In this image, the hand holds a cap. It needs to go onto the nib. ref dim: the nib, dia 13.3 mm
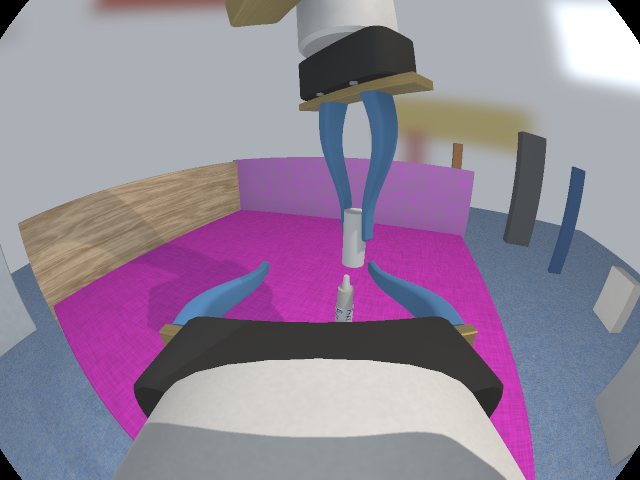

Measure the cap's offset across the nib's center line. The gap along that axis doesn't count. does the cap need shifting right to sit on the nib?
no
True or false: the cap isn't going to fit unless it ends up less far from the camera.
True
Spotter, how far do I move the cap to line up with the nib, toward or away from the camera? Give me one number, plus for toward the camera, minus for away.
+8 mm
